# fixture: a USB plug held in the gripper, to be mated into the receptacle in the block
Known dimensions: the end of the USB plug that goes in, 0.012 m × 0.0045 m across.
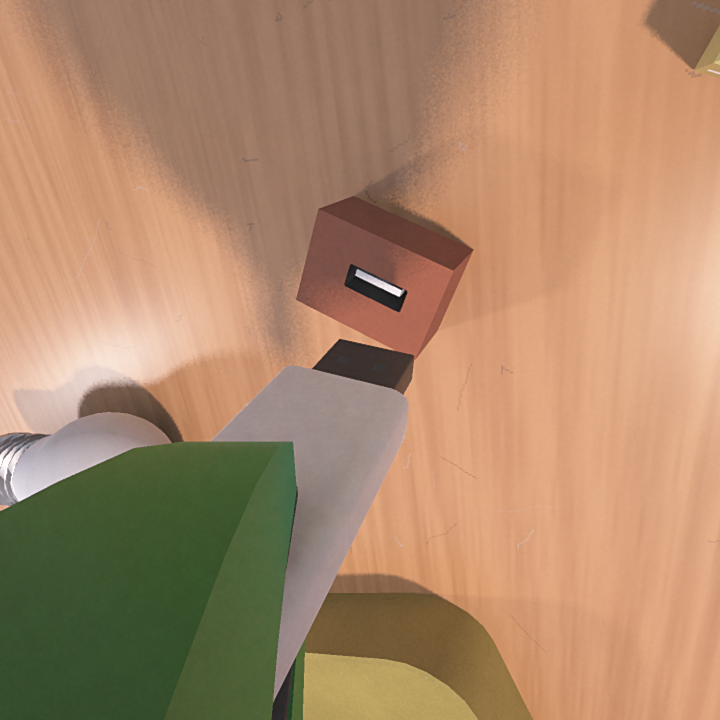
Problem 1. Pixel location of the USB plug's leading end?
(375, 358)

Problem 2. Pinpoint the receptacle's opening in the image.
(375, 288)

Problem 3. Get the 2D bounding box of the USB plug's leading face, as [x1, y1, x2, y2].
[338, 337, 415, 380]

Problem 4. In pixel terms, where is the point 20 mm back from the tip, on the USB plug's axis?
(317, 437)

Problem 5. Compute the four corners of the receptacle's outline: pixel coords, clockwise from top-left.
(350, 263), (408, 290), (399, 313), (343, 285)

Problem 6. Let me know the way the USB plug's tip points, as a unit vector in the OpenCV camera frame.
[0.37, -0.47, 0.80]

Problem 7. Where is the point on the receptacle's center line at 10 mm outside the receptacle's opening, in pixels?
(352, 305)

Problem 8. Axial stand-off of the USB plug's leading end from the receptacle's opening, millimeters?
21.7 mm

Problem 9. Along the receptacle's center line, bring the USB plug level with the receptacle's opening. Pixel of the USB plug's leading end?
(420, 309)

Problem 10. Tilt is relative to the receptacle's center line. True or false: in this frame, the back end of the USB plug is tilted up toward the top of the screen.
False

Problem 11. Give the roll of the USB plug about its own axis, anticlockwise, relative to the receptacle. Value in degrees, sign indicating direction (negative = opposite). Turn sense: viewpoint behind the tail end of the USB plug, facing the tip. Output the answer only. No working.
+15

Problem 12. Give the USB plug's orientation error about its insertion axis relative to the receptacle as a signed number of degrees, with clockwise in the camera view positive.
-15°

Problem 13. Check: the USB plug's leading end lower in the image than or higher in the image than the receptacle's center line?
lower

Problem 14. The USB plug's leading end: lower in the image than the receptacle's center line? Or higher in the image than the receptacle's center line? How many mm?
lower, 2.9 mm

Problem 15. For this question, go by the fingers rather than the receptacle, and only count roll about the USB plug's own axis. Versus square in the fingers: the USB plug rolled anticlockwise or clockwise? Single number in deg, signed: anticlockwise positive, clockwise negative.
-3

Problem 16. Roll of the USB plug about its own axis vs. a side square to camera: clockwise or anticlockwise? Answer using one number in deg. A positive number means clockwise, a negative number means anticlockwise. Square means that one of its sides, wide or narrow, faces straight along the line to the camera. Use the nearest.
-28

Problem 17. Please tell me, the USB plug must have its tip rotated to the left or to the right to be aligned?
To the right.
